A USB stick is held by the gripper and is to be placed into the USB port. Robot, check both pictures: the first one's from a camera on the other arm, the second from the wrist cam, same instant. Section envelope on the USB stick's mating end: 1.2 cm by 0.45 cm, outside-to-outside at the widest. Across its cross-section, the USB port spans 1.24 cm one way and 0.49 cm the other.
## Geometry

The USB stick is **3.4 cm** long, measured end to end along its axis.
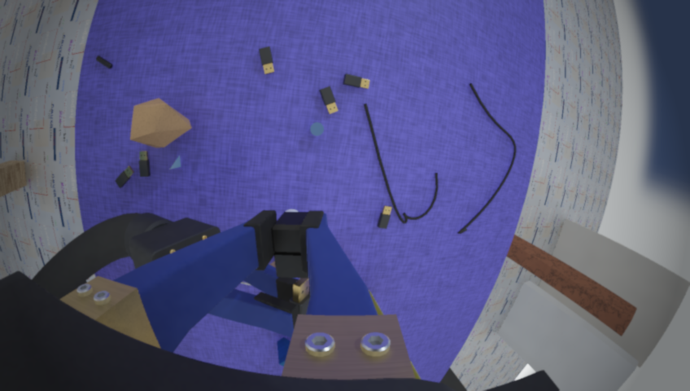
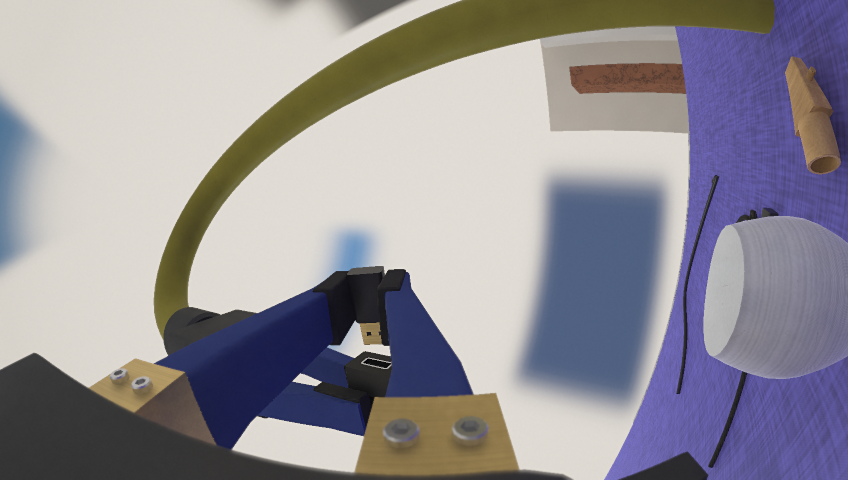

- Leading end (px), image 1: (301, 280)
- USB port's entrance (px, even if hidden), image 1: (296, 266)
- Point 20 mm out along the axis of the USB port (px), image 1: (298, 294)
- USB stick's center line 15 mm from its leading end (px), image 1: (300, 301)
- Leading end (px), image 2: (377, 342)
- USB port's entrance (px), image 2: (376, 363)
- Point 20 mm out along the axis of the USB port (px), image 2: (372, 322)
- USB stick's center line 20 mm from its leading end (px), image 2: (370, 301)
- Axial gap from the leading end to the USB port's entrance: 9.6 mm
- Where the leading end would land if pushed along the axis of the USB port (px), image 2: (379, 360)
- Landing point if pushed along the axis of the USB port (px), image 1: (300, 266)
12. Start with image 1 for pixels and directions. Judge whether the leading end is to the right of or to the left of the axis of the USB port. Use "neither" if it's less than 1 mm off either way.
Right
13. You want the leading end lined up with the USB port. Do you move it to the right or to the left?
Left
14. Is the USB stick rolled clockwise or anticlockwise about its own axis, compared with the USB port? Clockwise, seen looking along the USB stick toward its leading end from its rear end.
Anticlockwise
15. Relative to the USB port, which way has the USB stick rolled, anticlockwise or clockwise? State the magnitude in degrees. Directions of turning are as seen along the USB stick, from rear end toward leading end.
Anticlockwise, 21°
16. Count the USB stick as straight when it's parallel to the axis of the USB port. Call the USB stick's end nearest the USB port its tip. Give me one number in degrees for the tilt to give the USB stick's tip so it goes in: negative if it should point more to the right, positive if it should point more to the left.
+7°
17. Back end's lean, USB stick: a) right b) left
b
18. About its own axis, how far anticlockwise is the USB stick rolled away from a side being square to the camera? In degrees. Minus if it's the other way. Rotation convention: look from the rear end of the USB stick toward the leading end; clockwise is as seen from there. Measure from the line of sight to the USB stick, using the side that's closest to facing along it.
28
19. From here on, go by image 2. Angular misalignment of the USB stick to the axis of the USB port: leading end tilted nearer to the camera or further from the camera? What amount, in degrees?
Further, 6°
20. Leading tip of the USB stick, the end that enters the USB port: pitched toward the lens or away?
Away
